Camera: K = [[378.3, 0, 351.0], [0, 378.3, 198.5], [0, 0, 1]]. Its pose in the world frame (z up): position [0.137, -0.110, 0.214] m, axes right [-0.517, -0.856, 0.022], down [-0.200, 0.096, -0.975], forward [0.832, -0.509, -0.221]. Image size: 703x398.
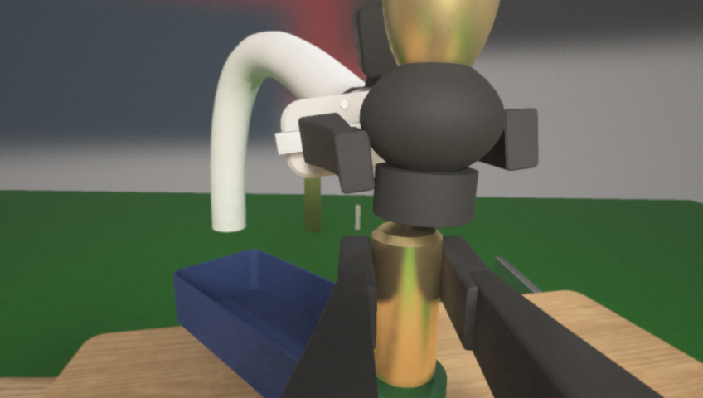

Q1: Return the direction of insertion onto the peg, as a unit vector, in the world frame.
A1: [-0.01, -0.02, -1.00]

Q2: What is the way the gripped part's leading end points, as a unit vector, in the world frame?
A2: [0.00, 0.02, -1.00]

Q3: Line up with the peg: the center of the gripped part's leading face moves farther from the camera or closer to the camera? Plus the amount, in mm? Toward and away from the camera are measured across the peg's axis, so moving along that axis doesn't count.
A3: closer, 4.1 mm

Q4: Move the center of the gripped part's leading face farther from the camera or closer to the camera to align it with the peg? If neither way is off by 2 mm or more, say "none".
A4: closer

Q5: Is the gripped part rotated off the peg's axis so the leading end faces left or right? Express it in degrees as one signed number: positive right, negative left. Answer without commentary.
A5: -2.2

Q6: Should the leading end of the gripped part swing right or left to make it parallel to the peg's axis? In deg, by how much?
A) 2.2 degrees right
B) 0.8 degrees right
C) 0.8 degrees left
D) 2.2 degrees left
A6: A

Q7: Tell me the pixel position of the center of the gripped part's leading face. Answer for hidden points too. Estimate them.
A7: (421, 213)

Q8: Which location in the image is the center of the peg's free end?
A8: (407, 228)

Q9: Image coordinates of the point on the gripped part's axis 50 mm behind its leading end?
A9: (436, 31)

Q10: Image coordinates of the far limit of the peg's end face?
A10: (407, 220)

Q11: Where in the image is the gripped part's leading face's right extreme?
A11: (472, 218)

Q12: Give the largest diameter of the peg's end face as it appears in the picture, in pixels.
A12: 57 px

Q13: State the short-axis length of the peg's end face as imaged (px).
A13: 17 px

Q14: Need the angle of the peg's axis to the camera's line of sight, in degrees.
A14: 73.0 degrees

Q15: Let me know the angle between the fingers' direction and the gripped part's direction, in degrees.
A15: 89.6 degrees

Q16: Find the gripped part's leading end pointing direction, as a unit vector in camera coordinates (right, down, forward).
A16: [-0.04, 0.98, 0.21]

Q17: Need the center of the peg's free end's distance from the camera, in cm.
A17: 11.0 cm

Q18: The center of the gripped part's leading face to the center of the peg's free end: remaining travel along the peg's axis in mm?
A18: 3.4 mm

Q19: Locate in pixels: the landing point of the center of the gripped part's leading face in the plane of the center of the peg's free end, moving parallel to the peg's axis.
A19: (421, 225)

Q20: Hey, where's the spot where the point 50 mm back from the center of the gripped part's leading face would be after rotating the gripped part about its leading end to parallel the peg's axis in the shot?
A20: (429, 30)
